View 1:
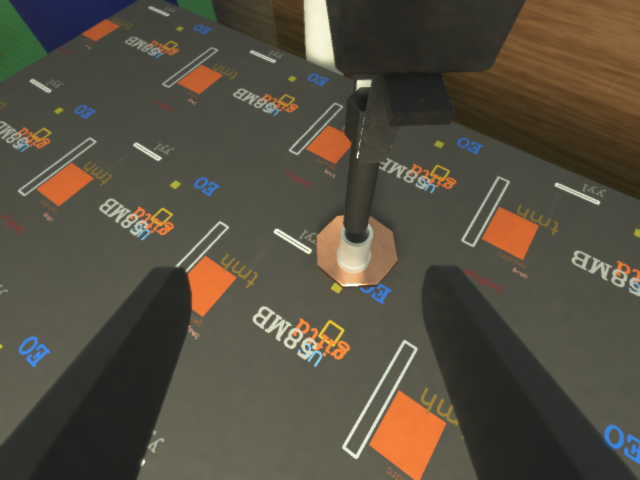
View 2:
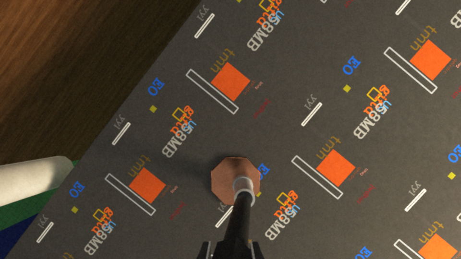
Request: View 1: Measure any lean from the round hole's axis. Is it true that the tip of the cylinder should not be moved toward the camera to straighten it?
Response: Yes

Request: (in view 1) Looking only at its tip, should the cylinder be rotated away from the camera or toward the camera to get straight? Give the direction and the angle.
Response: Away from the camera, 8°

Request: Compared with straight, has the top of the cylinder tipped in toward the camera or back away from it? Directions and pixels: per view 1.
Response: It has tipped 8 degrees back away from the camera.

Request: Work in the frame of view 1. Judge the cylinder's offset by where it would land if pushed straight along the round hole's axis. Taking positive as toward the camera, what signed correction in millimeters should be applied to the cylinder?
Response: +2.4 mm

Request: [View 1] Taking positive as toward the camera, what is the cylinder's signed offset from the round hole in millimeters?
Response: -2.4 mm

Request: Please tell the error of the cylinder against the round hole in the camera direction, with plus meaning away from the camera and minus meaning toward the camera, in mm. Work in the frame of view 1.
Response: +2.4 mm

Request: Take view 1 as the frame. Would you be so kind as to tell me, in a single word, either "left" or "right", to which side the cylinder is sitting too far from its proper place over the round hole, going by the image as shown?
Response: left
